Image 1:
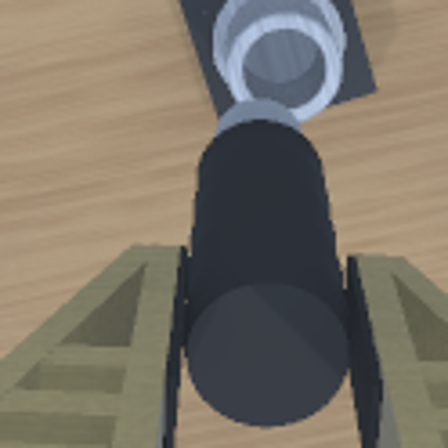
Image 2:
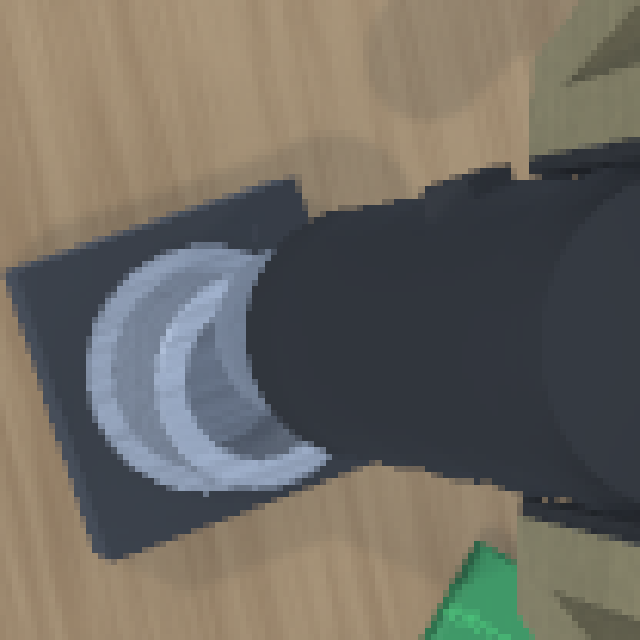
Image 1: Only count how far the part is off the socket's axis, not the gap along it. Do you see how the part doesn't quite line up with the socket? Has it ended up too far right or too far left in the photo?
It's ended up too far left.

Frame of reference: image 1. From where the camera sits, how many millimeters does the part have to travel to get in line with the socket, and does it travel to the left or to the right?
5 mm, to the right

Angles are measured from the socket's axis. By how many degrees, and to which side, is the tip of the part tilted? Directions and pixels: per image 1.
2° to the right

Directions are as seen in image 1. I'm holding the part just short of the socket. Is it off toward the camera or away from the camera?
It's off away from the camera.

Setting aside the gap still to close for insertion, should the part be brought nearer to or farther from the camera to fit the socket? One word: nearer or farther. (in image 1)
nearer
